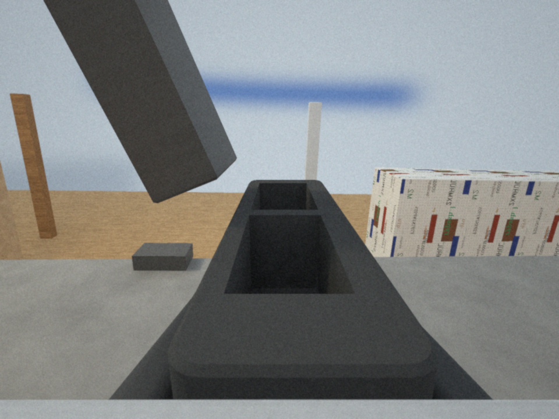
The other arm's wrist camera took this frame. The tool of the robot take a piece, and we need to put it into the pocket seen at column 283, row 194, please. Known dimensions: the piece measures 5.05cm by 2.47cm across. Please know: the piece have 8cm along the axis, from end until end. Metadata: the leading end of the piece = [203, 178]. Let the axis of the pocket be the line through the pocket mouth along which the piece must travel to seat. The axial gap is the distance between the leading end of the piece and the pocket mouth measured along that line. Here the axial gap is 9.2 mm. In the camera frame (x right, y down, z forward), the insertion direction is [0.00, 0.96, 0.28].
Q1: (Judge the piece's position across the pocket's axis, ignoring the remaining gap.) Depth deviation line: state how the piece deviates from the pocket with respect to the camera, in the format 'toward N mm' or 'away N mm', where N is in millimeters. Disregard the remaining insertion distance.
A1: toward 5.0 mm
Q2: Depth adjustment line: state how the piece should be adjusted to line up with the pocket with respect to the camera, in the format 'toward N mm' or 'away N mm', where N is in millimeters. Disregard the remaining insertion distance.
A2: away 5.0 mm
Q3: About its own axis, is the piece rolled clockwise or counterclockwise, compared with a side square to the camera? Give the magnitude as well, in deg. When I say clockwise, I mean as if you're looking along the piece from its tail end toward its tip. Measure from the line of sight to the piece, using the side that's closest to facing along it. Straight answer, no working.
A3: 17 deg clockwise
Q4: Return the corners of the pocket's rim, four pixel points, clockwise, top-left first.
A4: [259, 183], [306, 183], [318, 209], [250, 209]
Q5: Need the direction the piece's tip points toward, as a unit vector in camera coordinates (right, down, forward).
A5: [0.37, 0.89, 0.27]
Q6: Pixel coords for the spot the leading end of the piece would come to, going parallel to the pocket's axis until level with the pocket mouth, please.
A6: [205, 198]
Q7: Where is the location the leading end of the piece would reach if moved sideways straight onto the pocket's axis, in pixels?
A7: [283, 174]
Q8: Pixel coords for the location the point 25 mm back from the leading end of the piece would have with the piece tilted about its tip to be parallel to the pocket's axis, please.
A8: [199, 117]
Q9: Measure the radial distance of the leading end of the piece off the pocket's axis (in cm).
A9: 3.56
